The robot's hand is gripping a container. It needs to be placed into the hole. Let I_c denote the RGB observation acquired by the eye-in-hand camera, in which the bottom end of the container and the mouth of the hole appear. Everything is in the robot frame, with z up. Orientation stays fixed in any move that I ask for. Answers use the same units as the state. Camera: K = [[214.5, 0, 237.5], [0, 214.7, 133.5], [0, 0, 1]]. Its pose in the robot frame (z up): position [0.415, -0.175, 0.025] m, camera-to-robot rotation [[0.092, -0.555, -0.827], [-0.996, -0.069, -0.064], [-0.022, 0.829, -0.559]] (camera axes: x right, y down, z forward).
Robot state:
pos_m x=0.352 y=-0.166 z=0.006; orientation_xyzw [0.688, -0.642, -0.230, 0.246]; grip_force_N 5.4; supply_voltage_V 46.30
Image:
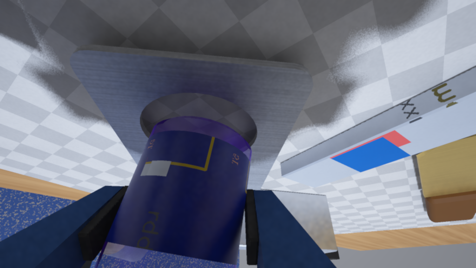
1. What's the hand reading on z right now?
0.006 m
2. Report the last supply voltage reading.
46.30 V
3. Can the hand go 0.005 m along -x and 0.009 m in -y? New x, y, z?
x=0.347 y=-0.175 z=0.006
